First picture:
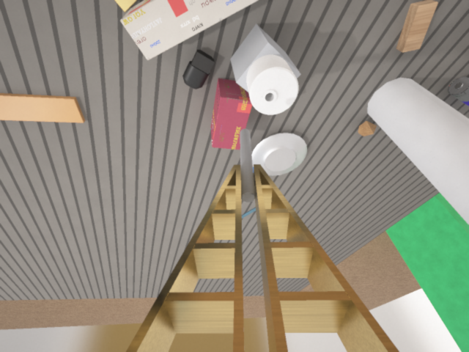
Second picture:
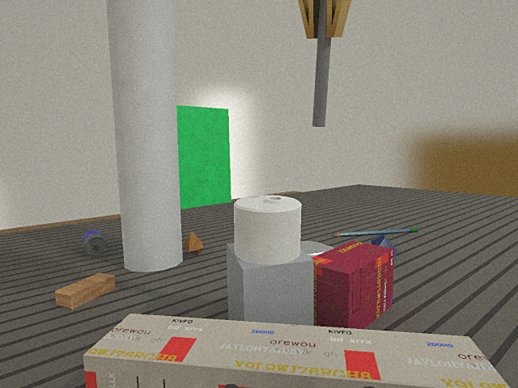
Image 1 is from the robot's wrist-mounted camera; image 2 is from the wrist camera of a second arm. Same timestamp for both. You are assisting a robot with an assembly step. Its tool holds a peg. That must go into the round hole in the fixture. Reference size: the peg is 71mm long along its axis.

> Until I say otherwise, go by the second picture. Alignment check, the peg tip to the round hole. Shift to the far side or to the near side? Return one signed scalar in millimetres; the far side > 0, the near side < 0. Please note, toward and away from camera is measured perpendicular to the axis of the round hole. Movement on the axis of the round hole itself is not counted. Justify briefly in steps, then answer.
The second picture: tip at [318, 126], round hole at [275, 198]
The first picture: tip at [244, 132], round hole at [269, 97]
Let g be the gap along the axis, d the offset away from the second picture's camera, and s the offset to the right in the second picture
s ≈ 26.6 mm
In the second picture it looks 44.9 mm out along the axis: 0.98 g + 0.22 d - 0.01 s = 44.9
In the first picture it looks 17.7 mm out along the axis: 0.46 g + 0.89 d + 0.05 s = 17.7
Solving: g = 47.5 mm, d = -6.1 mm
So: 6.1

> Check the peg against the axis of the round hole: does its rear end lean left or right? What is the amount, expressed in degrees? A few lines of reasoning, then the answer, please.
Tip at [318, 126]
50 mm back along its center line: [324, 38]
If it were straight, that would be at [321, 40]
The difference has a component of 2.0 px right
At about 1.74 px/mm, that's 2.0 / 1.74 = 1.1 mm
Its rear end leans asin(1.1 / 50) = 1° that way, so its tip points left
So: 1° right

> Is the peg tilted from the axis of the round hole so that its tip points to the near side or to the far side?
Far side

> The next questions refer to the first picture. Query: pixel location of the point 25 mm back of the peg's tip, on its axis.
[245, 150]

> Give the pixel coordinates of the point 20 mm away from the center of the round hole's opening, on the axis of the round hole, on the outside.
[273, 107]

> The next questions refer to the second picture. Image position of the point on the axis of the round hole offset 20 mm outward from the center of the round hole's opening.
[275, 168]

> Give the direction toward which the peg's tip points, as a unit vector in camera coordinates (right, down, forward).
[-0.02, 0.96, 0.27]

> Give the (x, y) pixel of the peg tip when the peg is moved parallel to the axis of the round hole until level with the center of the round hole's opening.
[315, 201]

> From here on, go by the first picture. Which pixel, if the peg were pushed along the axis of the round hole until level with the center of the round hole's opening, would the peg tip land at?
[240, 104]

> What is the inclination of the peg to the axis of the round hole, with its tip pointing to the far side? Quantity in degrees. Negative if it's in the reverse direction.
4

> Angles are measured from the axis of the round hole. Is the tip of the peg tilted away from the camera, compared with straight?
Yes
